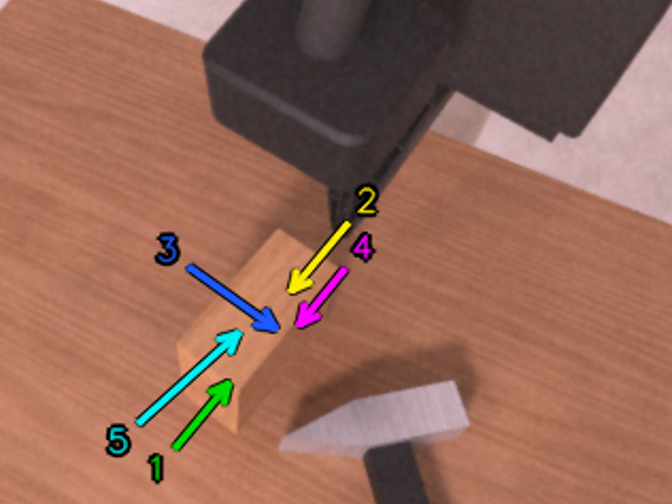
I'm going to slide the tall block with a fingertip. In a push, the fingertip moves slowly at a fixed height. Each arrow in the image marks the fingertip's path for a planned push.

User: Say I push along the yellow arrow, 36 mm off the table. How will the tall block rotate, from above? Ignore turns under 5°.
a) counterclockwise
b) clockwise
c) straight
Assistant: c
